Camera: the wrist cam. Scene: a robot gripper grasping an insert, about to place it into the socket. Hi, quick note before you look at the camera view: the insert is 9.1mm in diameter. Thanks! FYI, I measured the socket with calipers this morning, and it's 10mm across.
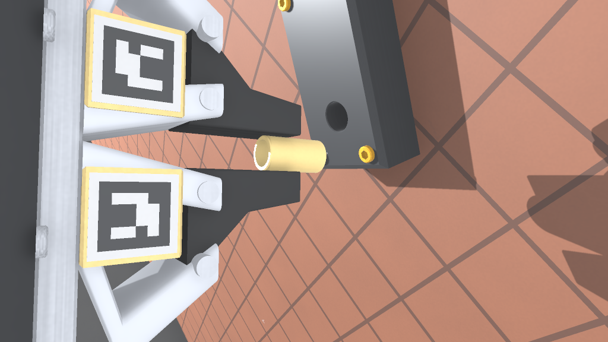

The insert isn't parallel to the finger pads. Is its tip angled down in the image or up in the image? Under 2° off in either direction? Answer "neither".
neither
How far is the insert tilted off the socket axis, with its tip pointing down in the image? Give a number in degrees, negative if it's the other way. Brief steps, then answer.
Tip at (316, 156)
10 mm back along its center line: (286, 154)
If it were straight, that would be at (287, 166)
The difference has a component of 11.9 px up in the image
At about 3.76 px/mm, that's 11.9 / 3.76 = 3.2 mm
Its back end leans asin(3.2 / 10) = 19° that way, so its tip points down in the image
Final answer: 19
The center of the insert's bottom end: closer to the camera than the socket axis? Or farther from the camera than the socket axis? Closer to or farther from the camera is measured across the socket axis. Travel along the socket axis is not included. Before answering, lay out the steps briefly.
Tip at (316, 156), socket at (336, 117)
Gap along the axis ≈ 20.7 mm
Pushed straight in, it lands at (365, 139)
Its miss has a component of 21.1 px closer to the camera
Scale that way ≈ 2.18 px/mm
Offset = 21.1 / 2.18 = 9.7 mm
Final answer: closer
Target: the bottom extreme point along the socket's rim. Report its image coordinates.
(340, 131)
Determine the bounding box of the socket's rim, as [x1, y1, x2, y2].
[326, 102, 347, 131]
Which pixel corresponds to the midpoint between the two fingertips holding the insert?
(283, 155)
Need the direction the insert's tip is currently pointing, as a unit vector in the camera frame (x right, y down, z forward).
[0.81, 0.03, 0.58]
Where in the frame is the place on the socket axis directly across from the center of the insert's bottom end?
(287, 131)
